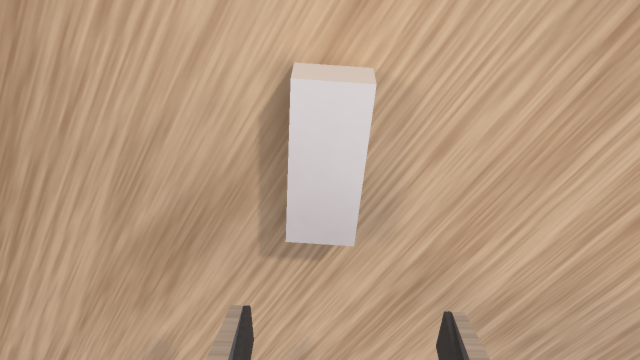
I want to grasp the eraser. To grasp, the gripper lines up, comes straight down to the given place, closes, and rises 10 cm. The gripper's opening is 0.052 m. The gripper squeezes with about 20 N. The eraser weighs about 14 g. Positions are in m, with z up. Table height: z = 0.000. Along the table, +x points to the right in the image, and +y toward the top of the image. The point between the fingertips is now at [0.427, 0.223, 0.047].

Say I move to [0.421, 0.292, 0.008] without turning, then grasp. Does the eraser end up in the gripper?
No
